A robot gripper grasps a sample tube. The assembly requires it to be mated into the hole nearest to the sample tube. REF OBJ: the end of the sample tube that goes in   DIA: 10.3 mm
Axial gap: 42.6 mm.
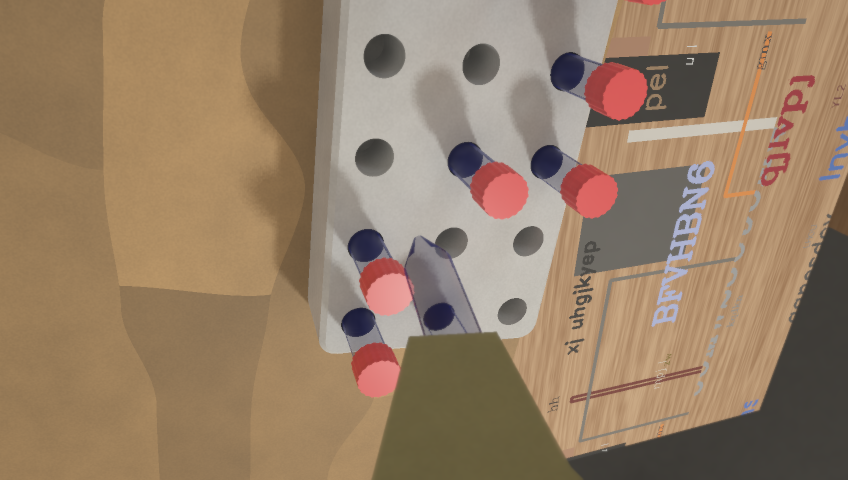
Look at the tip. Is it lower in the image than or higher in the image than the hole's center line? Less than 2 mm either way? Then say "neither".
lower
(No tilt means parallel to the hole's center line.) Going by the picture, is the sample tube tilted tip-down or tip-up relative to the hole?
tip-up
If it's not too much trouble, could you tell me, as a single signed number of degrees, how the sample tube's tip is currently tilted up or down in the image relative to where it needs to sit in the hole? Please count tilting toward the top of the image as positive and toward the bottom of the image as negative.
+9°
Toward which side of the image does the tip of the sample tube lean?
Right
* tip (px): [418, 240]
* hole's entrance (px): [374, 157]
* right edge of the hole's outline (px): [394, 155]
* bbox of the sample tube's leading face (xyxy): [413, 235, 424, 244]
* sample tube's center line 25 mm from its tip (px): [447, 319]
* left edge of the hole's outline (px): [355, 160]
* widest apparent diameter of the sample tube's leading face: 12 px
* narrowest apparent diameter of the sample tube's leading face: 9 px
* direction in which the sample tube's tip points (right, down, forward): [-0.22, -0.59, 0.77]
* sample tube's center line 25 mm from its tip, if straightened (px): [459, 300]
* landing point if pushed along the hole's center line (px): [373, 172]
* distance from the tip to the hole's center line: 4 mm
